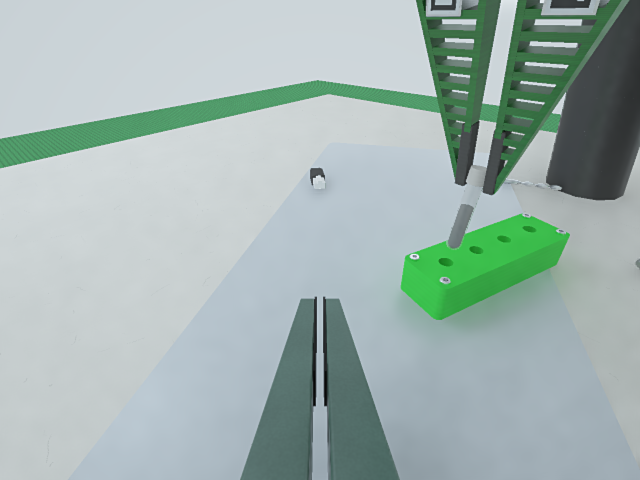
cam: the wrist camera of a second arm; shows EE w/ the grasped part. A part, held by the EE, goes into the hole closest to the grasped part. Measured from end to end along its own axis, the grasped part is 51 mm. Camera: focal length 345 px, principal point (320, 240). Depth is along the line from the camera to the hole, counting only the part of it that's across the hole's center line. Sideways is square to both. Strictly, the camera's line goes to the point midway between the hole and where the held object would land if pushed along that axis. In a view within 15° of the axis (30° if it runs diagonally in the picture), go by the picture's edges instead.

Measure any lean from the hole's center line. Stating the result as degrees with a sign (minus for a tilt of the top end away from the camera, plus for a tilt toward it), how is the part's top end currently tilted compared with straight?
-6°

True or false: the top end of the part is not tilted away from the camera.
False

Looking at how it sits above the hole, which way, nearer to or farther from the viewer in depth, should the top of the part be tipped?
Toward the viewer

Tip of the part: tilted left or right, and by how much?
Left by 6°

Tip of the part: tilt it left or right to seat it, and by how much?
Right by 6°

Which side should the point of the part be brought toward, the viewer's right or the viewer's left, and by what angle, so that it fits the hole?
The viewer's right, 6°

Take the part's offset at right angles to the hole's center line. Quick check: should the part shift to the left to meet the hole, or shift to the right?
It should shift to the left.

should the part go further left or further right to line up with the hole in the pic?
further left

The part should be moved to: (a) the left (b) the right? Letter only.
a

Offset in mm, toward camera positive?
3.2 mm
